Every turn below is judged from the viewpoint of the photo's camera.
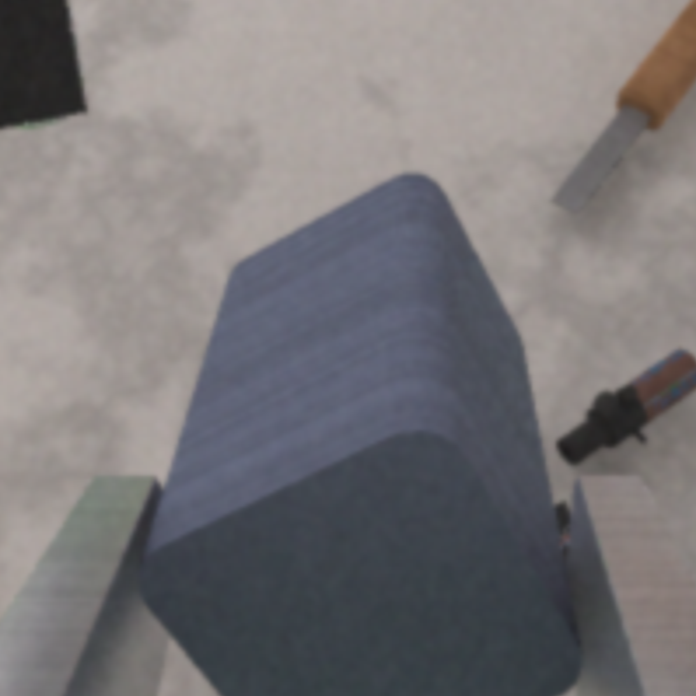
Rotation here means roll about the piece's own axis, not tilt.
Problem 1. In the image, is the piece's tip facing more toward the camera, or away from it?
away
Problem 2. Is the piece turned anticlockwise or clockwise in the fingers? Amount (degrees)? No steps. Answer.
anticlockwise, 29°
